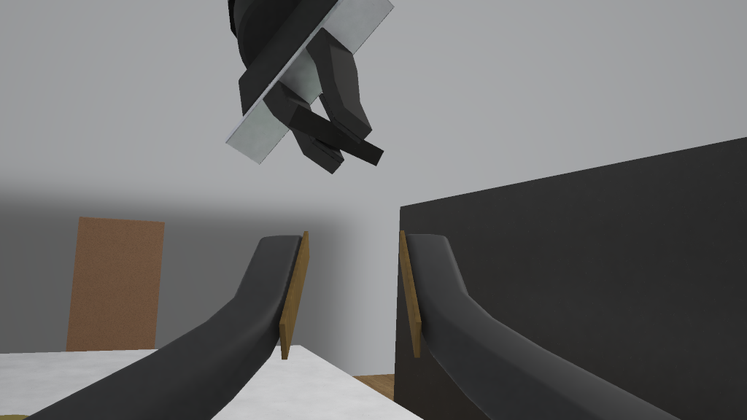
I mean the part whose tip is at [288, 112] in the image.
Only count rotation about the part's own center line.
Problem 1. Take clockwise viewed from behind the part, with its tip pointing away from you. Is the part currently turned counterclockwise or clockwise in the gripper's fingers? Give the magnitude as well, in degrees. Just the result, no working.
clockwise, 18°
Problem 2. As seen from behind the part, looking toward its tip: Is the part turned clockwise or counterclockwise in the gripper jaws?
clockwise
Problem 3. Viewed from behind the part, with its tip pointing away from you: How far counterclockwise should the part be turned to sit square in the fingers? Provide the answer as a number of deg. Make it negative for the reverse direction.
18
